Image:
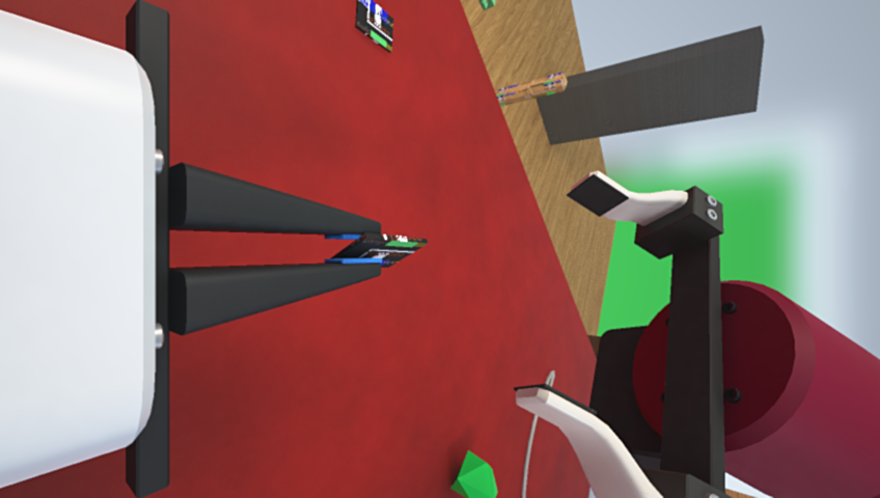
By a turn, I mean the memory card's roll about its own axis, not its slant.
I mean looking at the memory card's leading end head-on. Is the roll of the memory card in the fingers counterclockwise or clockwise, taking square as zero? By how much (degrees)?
25.3 degrees clockwise
